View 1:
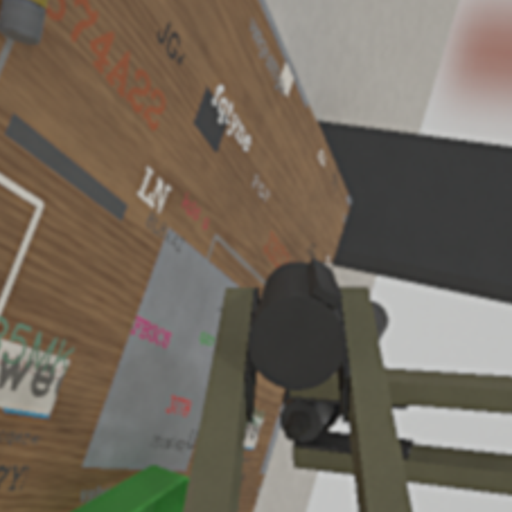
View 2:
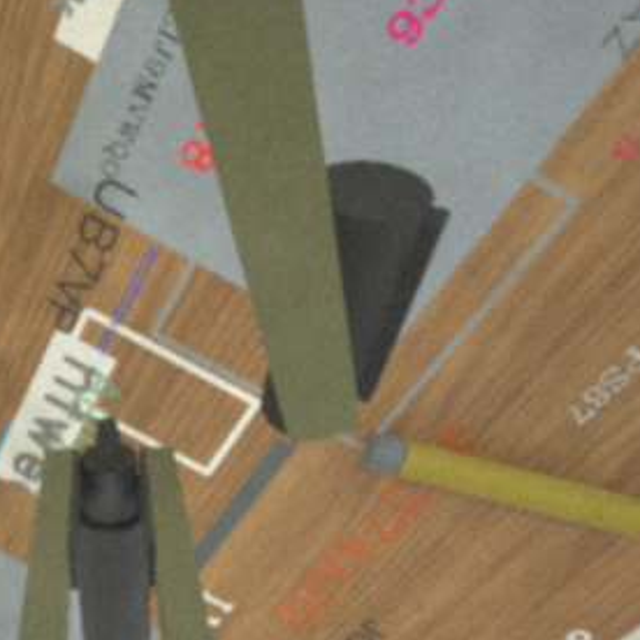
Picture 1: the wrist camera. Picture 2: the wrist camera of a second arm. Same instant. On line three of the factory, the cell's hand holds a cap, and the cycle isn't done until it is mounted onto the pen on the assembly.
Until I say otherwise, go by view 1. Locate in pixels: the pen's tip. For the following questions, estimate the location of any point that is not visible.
(291, 434)

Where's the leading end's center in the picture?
(297, 295)

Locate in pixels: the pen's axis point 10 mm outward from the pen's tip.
(279, 452)

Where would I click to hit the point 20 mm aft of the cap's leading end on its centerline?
(297, 315)

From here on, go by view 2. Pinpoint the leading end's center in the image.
(303, 409)

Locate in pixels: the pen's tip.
(107, 422)

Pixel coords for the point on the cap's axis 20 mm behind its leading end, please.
(331, 318)

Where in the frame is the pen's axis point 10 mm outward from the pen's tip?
(105, 374)

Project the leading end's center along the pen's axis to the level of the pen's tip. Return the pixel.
(300, 426)

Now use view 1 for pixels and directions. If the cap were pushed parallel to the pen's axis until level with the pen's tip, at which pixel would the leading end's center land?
(301, 292)

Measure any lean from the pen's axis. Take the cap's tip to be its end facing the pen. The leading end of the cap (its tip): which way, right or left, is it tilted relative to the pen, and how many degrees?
Left, 15°

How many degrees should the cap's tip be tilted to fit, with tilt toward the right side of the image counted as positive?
15°

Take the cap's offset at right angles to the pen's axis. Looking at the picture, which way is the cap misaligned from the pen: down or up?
Up

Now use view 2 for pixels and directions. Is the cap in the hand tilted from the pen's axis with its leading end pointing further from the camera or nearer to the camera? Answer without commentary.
further

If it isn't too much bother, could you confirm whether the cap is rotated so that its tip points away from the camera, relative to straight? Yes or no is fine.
Yes
